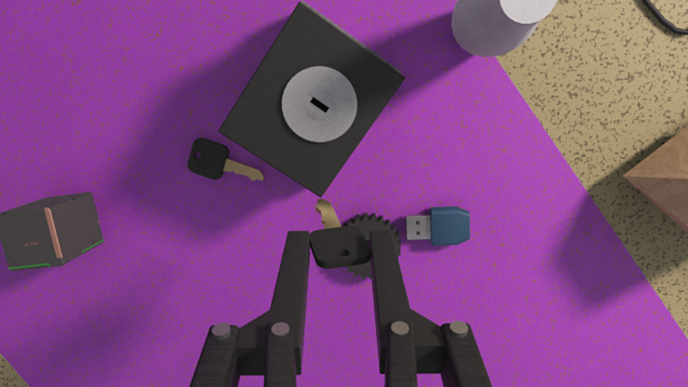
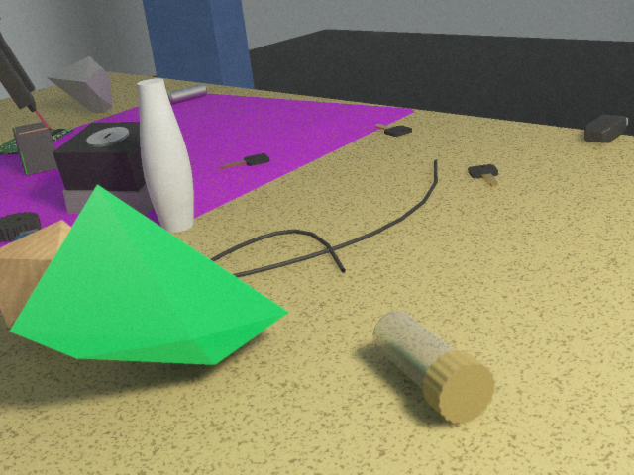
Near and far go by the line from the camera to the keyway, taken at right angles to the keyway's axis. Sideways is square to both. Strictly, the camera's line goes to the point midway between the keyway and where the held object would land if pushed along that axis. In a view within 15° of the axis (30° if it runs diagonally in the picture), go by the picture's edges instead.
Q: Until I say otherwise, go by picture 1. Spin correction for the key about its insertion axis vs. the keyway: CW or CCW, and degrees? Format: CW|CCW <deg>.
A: CW 35
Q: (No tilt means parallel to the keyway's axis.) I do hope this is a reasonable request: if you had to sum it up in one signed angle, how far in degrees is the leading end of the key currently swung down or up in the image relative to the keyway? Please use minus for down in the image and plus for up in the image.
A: +14°
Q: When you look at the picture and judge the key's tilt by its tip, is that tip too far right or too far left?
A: The tip is too far left.
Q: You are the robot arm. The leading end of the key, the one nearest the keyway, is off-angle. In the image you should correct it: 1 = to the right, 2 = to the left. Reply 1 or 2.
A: 1
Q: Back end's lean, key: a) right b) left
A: a
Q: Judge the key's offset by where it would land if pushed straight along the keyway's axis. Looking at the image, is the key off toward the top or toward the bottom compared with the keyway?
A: It's off toward the bottom of the image.
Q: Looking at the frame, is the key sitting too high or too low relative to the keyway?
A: Too low
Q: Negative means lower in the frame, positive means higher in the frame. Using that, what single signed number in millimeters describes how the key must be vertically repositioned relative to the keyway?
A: +35.0 mm
